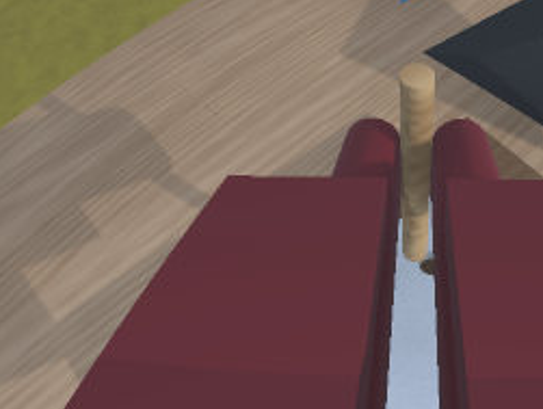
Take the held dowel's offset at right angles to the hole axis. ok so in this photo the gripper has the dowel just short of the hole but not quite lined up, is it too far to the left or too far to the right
too far to the left

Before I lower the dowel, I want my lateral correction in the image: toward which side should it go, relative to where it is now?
The right.

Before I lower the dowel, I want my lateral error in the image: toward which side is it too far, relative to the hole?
The left.
